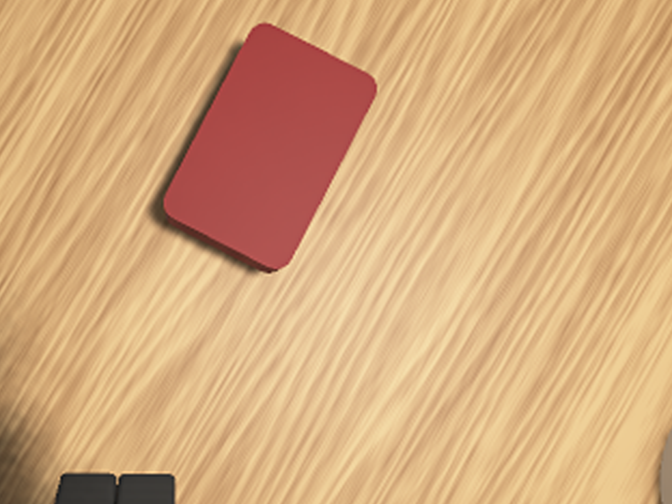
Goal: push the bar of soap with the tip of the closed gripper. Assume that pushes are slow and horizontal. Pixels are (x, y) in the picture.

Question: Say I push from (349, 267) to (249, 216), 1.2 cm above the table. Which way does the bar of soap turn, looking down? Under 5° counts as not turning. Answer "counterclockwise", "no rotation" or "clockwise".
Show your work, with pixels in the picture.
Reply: In the picture, it goes mostly left.
The center of mass is at (266, 152).
The push's line passes below the center of mass.
Pushing left, below the center of mass, turns it clockwise.
Answer: clockwise
